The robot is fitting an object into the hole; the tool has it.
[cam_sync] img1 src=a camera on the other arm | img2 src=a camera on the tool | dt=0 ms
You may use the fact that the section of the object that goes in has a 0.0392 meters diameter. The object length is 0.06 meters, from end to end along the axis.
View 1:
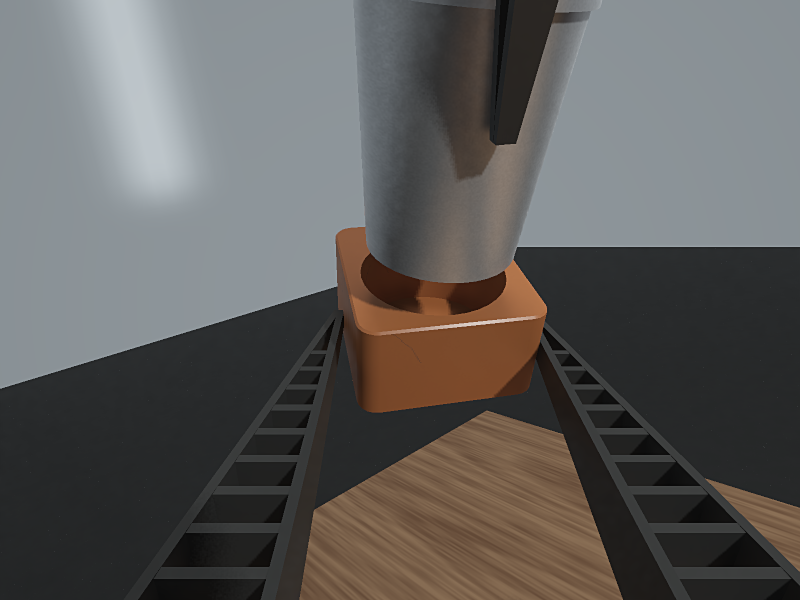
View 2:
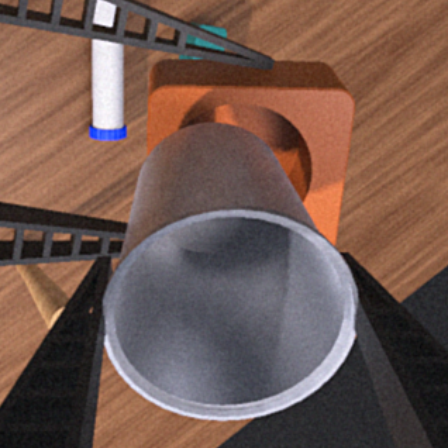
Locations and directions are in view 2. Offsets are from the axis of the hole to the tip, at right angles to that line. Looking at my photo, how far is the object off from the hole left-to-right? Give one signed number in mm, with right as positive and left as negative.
-8 mm

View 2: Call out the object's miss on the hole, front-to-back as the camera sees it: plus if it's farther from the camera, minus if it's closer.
-3 mm

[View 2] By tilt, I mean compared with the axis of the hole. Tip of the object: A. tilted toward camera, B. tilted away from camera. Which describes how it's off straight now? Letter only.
A
